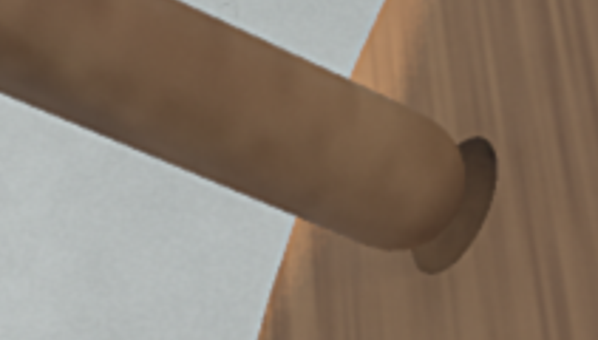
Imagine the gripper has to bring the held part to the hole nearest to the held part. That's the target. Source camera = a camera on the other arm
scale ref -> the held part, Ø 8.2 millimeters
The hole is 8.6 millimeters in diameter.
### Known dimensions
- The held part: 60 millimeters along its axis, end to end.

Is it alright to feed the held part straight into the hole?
Yes. It's lined up and straight, so guide it straight in.
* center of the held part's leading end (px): (450,204)
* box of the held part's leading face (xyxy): [431, 174, 469, 234]
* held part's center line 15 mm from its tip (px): (229,107)
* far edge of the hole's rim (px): (423,191)
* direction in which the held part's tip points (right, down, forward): [0.82, 0.28, 0.50]
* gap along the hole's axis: 0.2 mm
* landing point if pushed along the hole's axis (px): (452,205)
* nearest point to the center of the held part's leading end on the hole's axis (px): (450,204)
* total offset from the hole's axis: 0.1 mm
